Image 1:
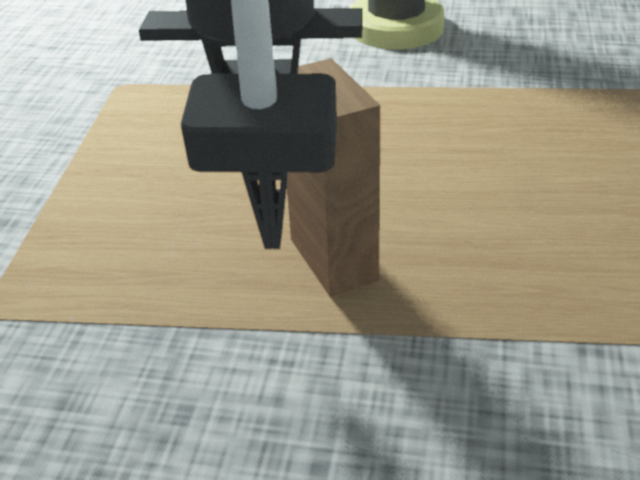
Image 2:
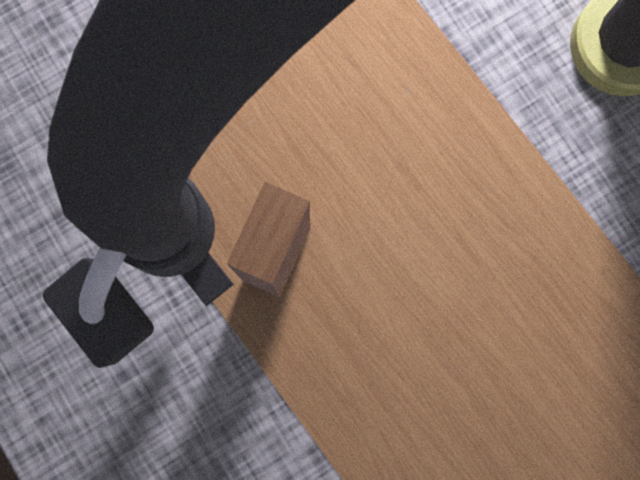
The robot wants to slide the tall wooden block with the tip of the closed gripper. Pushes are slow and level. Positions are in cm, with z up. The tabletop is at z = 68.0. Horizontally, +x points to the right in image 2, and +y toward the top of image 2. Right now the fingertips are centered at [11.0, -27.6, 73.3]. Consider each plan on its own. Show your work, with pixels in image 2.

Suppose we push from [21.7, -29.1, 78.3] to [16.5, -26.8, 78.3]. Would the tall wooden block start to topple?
Center of mass: [272, 244]
Path: [342, 269] to [268, 237]
The push is 10.3 cm up, and the edge of the base is 1.7 cm past the center of mass.
Tipping takes table friction over about 0.2, and most tables have more.
Answer: Yes

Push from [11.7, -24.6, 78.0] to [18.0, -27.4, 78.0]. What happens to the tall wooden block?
Center of mass: [272, 244]
Path: [200, 206] to [289, 245]
The push is 10.0 cm up, and the edge of the base is 1.7 cm past the center of mass.
Tipping takes table friction over about 0.2, and most tables have more.
Answer: It starts to tip over.
